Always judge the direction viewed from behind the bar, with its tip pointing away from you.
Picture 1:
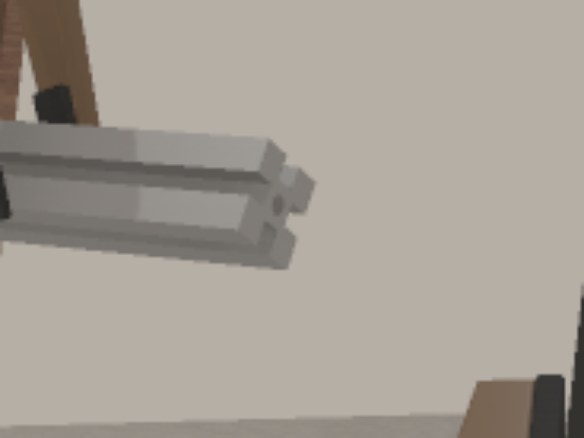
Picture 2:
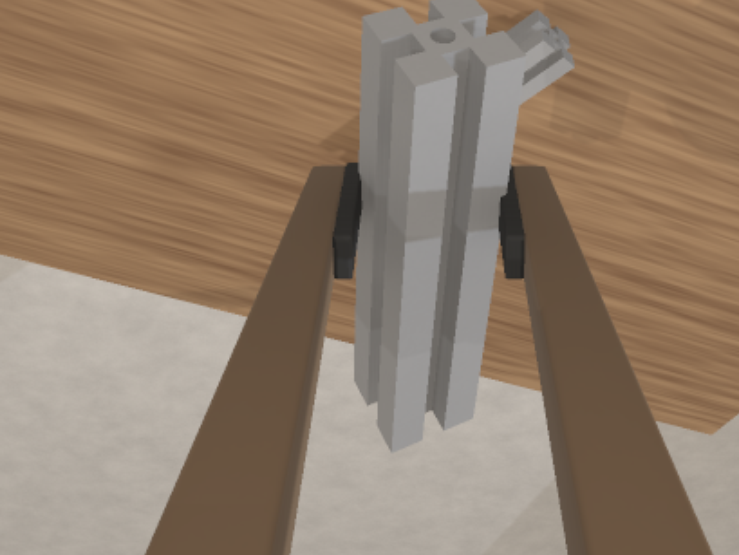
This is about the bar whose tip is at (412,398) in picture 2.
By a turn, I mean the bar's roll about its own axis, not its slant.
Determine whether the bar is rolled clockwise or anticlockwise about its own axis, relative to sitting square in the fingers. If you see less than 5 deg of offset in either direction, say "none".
anticlockwise
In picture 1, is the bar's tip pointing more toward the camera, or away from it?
toward
